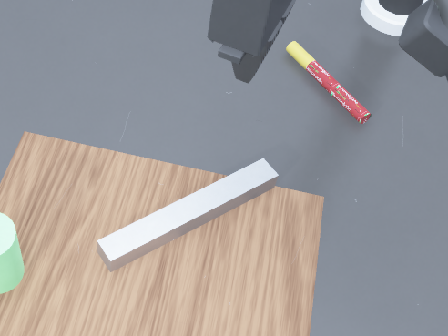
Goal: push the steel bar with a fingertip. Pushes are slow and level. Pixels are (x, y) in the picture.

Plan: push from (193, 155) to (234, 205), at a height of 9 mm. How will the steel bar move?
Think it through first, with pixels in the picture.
In the picture, it goes mostly down.
The center of mass is at (190, 212).
The push's line passes right of the center of mass.
Pushing down, right of the center of mass, turns it clockwise.
Answer: It slides, and turns clockwise by about 20° (seen from above).
